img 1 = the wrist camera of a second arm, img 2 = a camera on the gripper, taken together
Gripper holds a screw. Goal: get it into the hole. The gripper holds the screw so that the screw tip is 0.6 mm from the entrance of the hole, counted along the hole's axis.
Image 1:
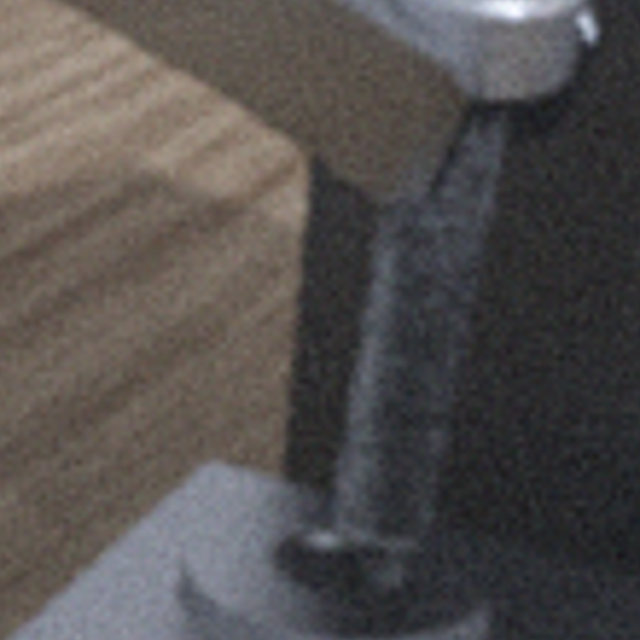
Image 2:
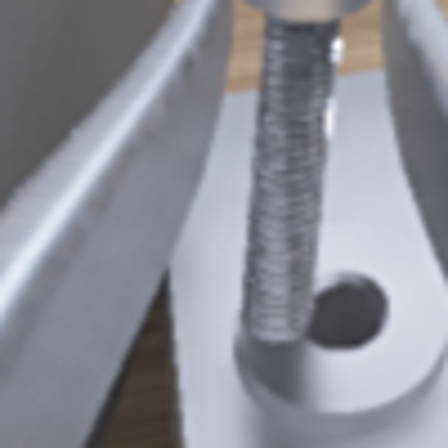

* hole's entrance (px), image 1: [336, 563]
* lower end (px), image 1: [380, 521]
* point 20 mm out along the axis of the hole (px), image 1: [359, 324]
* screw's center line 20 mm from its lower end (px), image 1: [420, 302]
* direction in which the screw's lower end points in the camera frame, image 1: [-0.07, 0.88, 0.46]
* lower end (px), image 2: [276, 314]
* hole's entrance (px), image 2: [343, 310]
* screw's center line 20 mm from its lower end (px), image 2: [290, 156]
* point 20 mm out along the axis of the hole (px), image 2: [347, 168]
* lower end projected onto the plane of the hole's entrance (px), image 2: [276, 318]
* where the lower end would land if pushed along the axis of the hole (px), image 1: [379, 528]
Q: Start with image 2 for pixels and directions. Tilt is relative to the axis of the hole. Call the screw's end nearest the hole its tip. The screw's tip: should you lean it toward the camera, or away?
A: away
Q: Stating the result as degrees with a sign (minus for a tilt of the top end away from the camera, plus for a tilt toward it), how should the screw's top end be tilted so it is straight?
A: +6°
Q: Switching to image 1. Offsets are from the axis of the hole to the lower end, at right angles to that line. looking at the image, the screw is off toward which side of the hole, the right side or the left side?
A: the right side
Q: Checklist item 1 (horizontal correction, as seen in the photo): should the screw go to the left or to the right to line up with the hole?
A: Left
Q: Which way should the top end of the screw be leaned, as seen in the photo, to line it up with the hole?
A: Left
